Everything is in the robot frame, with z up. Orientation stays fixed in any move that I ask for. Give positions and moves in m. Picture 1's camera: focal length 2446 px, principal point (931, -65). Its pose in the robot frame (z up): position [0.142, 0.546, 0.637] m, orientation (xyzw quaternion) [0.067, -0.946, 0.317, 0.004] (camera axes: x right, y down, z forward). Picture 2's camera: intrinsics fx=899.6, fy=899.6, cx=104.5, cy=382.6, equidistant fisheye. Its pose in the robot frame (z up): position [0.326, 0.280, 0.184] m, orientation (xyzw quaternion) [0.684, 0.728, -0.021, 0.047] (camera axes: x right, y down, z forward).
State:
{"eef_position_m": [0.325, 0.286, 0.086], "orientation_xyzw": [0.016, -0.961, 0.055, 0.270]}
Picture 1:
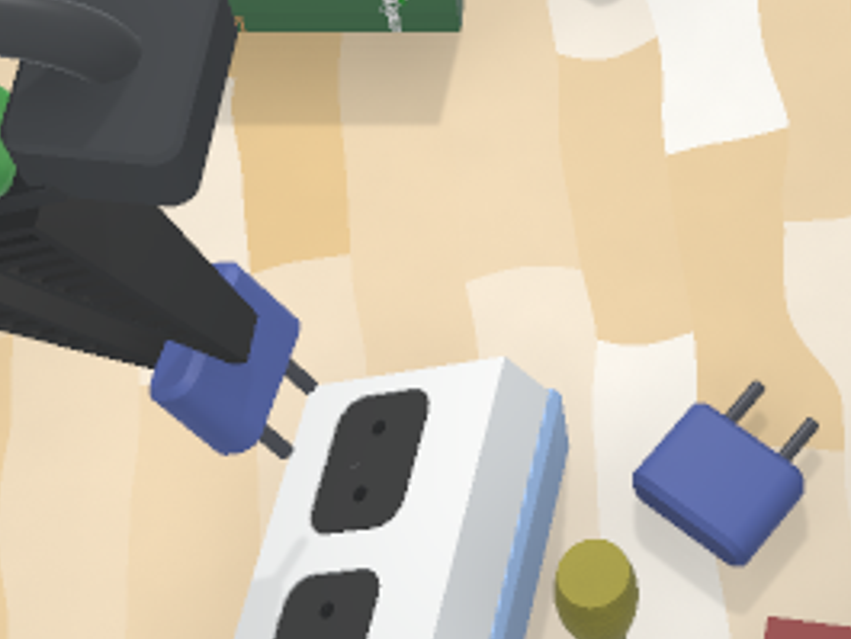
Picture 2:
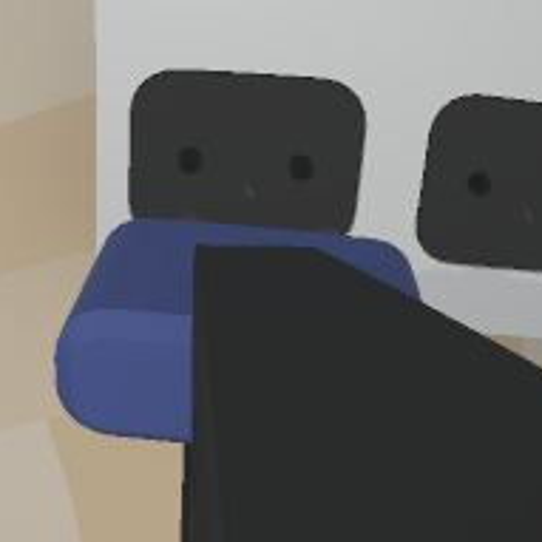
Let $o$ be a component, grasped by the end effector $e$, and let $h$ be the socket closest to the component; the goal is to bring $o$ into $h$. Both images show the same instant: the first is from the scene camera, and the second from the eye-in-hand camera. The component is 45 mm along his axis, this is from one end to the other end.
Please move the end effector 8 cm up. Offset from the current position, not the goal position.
[0.000, 0.000, 0.080]
